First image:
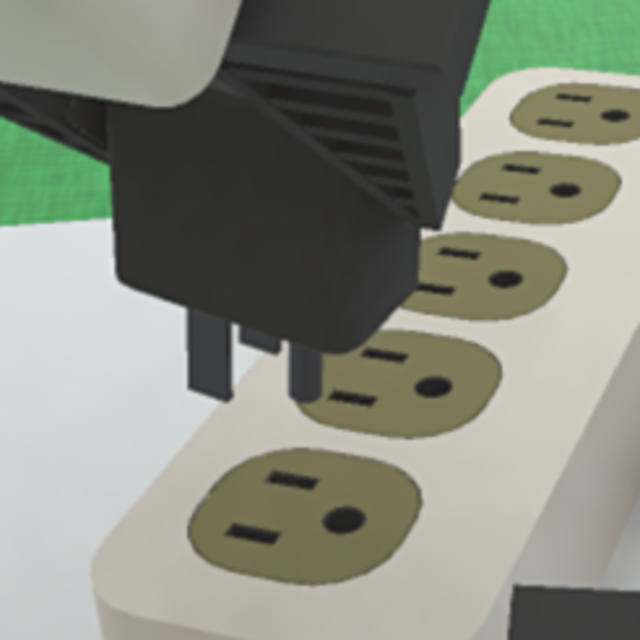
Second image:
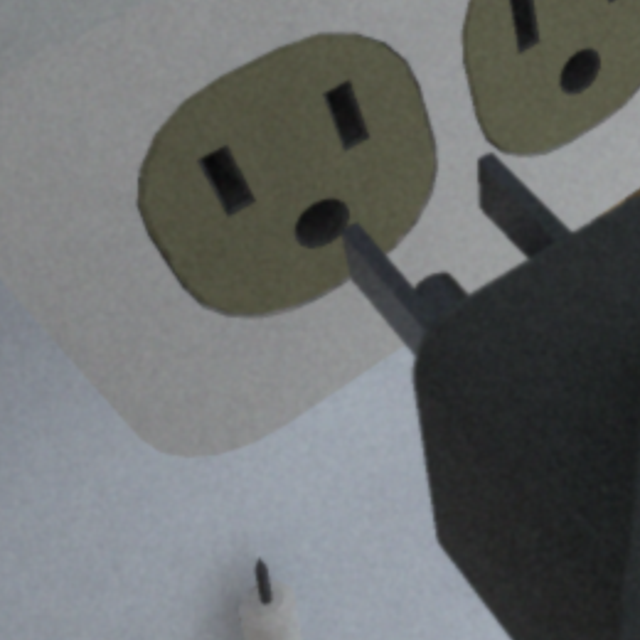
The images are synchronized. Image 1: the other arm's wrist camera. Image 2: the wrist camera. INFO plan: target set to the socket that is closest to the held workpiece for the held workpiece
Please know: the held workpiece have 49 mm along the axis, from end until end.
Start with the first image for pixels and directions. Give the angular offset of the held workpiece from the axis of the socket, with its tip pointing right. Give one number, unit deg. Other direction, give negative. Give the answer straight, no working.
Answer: -6
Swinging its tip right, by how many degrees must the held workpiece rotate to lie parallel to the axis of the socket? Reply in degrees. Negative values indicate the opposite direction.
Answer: 6
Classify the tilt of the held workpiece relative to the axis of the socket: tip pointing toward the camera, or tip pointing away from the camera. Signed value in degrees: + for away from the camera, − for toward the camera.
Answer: 4
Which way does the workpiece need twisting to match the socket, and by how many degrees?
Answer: Counterclockwise, 5°
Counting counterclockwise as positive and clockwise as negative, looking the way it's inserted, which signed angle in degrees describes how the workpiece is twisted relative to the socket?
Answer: -5°
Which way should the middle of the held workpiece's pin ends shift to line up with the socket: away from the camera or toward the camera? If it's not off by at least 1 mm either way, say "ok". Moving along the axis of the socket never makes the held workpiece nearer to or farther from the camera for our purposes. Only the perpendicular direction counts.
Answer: Toward
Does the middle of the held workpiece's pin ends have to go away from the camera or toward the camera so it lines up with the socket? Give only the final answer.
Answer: Toward
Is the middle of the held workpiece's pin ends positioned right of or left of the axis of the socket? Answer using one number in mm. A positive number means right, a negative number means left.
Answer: -3.0
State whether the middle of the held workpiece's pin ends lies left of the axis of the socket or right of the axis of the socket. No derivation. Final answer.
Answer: Left
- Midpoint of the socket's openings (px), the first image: [305, 512]
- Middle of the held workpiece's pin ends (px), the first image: [267, 383]
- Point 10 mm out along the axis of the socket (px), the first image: [298, 455]
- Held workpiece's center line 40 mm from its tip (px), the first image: [268, 125]
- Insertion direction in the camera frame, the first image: [0.04, 0.88, 0.48]
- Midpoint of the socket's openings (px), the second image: [305, 184]
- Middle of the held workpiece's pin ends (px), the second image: [423, 249]
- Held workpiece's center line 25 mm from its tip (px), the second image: [609, 457]
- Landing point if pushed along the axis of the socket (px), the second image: [313, 136]
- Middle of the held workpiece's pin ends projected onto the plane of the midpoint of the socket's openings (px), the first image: [282, 495]
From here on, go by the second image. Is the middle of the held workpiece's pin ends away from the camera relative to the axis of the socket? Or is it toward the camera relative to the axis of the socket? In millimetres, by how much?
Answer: Toward, 4.1 mm
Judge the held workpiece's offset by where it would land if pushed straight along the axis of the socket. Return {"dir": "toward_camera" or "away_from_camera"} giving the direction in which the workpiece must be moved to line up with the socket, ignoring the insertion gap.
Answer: {"dir": "away_from_camera"}
